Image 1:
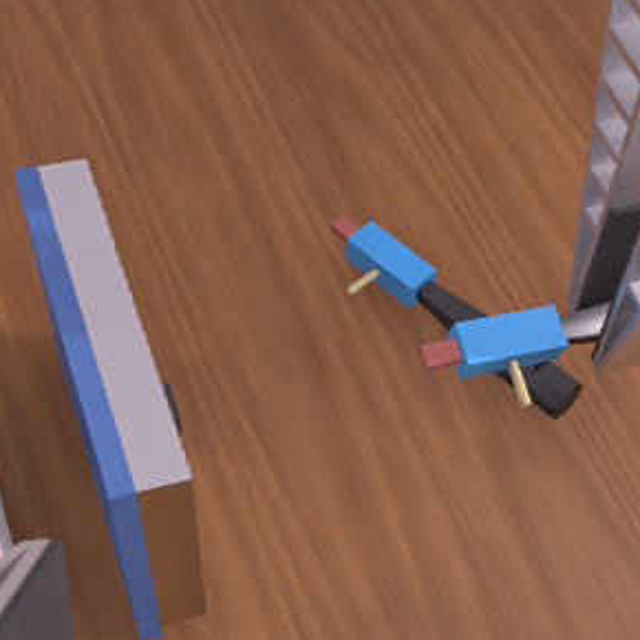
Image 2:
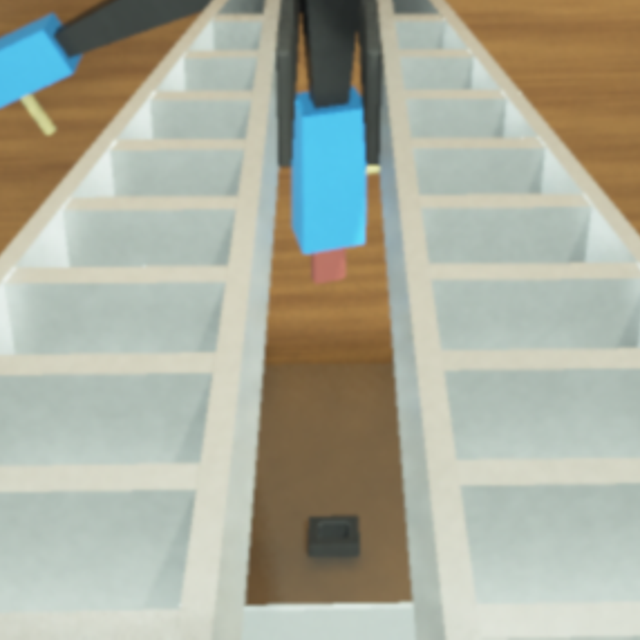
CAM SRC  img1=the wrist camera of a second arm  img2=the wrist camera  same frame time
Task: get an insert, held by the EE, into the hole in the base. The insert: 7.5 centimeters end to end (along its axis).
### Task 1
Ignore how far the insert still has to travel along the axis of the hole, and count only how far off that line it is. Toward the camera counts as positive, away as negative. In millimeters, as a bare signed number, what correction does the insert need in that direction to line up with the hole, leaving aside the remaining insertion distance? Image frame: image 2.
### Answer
3.0
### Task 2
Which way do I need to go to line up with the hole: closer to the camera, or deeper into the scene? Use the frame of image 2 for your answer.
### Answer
Closer to the camera.
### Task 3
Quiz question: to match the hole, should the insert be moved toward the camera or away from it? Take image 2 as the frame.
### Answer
Toward it
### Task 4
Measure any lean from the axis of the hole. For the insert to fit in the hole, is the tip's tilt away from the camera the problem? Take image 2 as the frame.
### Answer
No
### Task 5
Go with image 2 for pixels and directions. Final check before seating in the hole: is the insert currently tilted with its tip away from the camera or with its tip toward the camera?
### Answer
It is tilted with its tip 2° toward the camera.
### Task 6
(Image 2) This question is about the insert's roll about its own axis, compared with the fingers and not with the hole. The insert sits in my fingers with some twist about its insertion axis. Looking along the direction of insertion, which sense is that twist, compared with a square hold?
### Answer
Counterclockwise
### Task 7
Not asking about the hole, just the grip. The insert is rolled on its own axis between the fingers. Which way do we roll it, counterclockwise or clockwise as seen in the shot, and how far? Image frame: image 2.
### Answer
Clockwise, 16°
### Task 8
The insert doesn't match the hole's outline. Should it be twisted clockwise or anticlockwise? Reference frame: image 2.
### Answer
clockwise
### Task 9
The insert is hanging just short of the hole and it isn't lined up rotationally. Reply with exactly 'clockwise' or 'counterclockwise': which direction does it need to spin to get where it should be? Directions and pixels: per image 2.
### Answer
clockwise
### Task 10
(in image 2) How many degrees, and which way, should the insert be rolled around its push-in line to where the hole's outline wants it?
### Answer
16° clockwise.
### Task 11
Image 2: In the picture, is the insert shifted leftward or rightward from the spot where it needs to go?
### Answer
It's shifted leftward.
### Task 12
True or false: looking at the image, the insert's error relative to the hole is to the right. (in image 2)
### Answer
False
